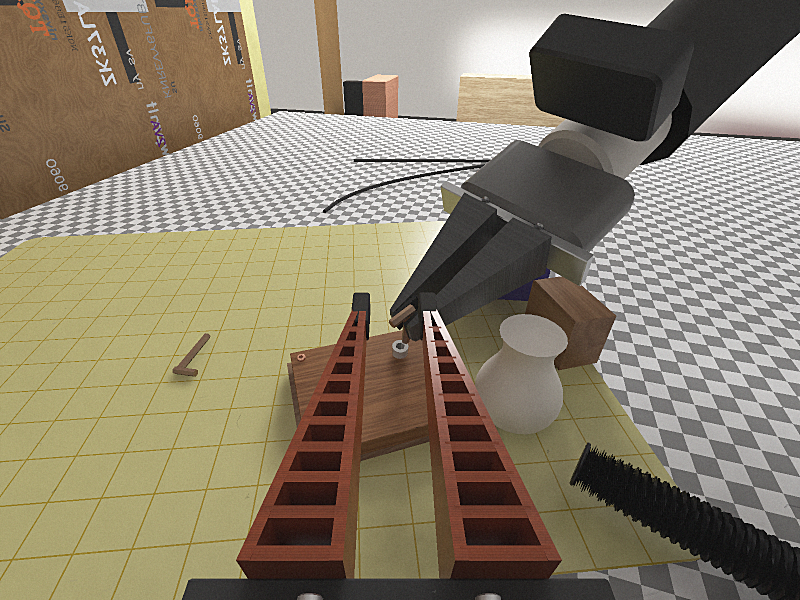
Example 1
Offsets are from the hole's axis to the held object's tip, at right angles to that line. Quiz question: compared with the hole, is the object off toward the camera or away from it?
Away from it
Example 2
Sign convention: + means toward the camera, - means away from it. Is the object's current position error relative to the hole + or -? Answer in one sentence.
The error is -.
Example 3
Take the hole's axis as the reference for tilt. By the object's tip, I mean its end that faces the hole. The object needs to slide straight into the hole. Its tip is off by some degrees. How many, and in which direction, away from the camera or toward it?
15 degrees, away from the camera.
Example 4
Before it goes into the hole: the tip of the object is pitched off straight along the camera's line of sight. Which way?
Away from the lens
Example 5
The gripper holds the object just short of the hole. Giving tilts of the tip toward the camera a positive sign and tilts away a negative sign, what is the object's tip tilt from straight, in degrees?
-15°
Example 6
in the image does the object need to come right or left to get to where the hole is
left
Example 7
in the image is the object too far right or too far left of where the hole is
too far right
